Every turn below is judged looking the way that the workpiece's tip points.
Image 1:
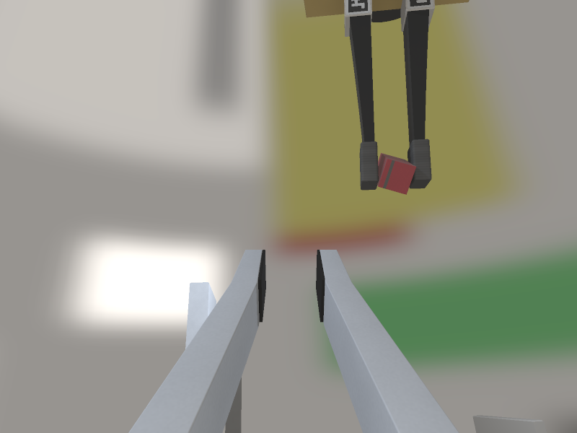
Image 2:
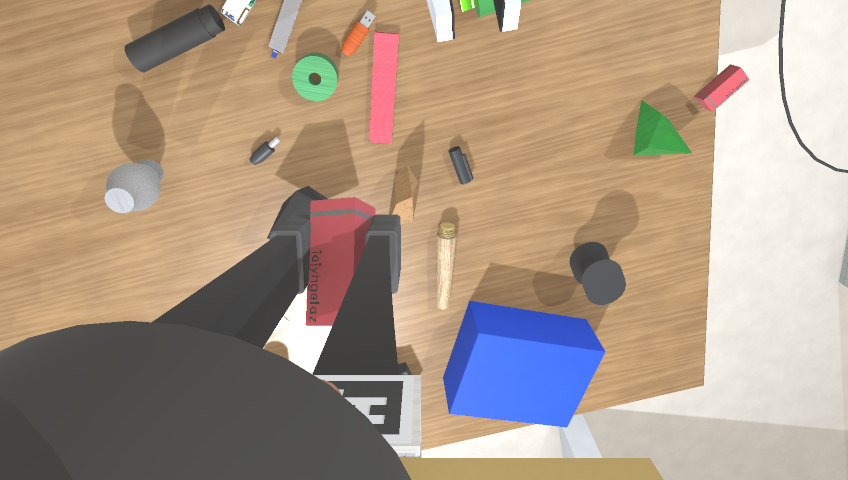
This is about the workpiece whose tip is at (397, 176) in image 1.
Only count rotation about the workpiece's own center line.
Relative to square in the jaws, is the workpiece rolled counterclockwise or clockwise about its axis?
counterclockwise
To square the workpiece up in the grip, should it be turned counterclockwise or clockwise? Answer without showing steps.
clockwise
